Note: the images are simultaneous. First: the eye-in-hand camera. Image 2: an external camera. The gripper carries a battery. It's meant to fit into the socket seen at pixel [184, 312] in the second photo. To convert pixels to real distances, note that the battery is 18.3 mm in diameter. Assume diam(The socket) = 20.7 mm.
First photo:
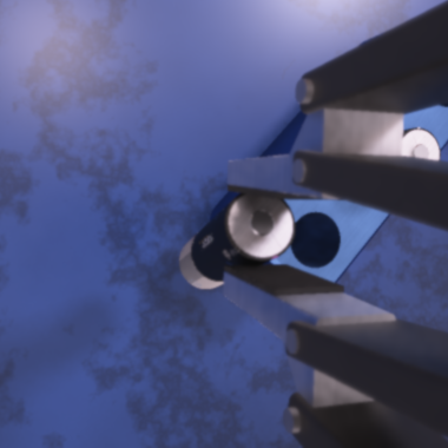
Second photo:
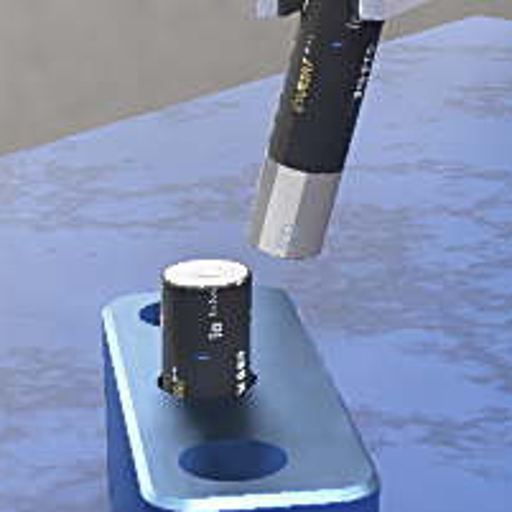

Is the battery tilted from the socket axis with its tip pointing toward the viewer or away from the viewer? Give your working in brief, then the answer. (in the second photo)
If it were straight, the battery would be seen about 73° from end-on
It's seen about 68° from end-on
Its rear end leans 73 - 68 = 5° toward the viewer, so its tip points away from the viewer
So: Away
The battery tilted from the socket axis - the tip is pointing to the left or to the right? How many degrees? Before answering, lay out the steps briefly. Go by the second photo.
Tip at (283, 243)
50 mm back along its center line: (337, 34)
If it were straight, that would be at (285, 24)
The difference has a component of 51.6 px to the right
At about 4.55 px/mm, that's 51.6 / 4.55 = 11.3 mm
Its rear end leans asin(11.3 / 50) = 13° that way, so its tip points to the left
So: Left, 13 degrees
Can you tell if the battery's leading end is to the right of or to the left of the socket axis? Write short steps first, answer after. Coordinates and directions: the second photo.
Tip at (283, 243), socket at (184, 312)
Gap along the axis ≈ 3.4 mm
Pushed straight in, it lands at (283, 257)
Its miss has a component of 98.6 px to the right
Scale that way ≈ 4.38 px/mm
Offset = 98.6 / 4.38 = 22.5 mm
So: Right
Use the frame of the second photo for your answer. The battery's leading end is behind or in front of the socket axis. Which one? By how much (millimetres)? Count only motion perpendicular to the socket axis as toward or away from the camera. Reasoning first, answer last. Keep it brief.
The second photo: tip at (283, 243), socket at (184, 312)
The first photo: tip at (205, 262), socket at (315, 239)
Let g be the gap along the axis, d the offset away from the second photo's camera, and s the offset to the right in the second photo
s ≈ 22.5 mm
In the second photo it looks 15.2 mm out along the axis: 0.95 g + 0.32 d - 0.01 s = 15.2
In the first photo it looks -36.0 mm out along the axis: 0.45 g - 0.6 d - 0.66 s = -36.0
Solving: g = 3.5 mm, d = 37.9 mm
So: Behind, 37.9 mm
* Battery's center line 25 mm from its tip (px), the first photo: (222, 250)
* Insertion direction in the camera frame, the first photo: [-0.31, 0.05, 0.95]
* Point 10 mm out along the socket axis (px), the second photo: (183, 269)
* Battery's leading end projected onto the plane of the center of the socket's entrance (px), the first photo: (202, 261)
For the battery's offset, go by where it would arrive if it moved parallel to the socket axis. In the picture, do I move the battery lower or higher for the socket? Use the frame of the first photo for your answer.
Move it higher in the picture.
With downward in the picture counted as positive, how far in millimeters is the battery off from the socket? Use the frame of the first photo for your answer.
+15.4 mm
